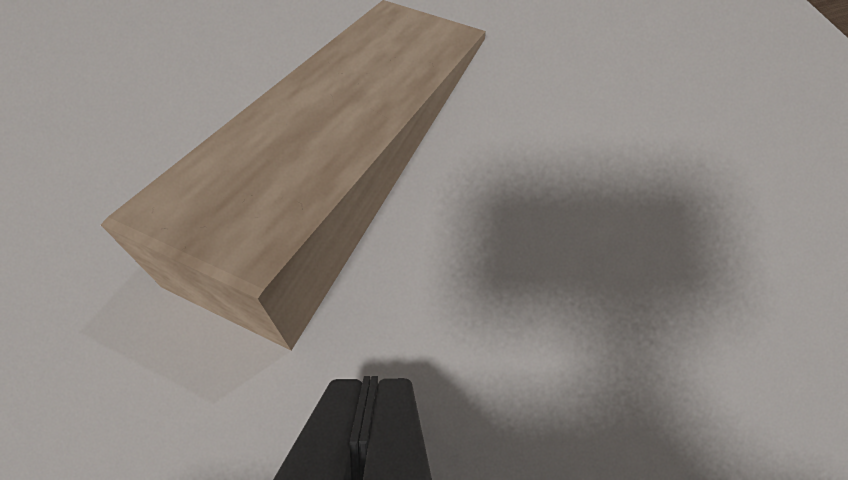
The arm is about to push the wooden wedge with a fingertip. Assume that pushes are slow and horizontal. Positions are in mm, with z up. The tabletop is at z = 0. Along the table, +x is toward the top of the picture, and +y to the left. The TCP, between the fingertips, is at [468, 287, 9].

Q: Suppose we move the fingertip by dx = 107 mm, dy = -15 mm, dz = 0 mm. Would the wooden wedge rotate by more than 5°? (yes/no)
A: yes

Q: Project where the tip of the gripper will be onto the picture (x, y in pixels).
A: [441, 33]

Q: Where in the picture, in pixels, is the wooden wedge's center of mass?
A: [311, 162]

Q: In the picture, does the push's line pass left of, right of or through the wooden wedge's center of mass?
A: Right of it

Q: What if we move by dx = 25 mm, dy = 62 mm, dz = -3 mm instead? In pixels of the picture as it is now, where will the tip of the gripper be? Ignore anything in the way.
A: [95, 296]

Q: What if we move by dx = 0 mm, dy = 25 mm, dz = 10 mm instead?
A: [225, 397]

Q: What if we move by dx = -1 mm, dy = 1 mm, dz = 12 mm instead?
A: [360, 402]

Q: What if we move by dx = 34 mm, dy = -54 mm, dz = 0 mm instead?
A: [622, 252]

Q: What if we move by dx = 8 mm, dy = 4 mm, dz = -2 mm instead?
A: [356, 374]
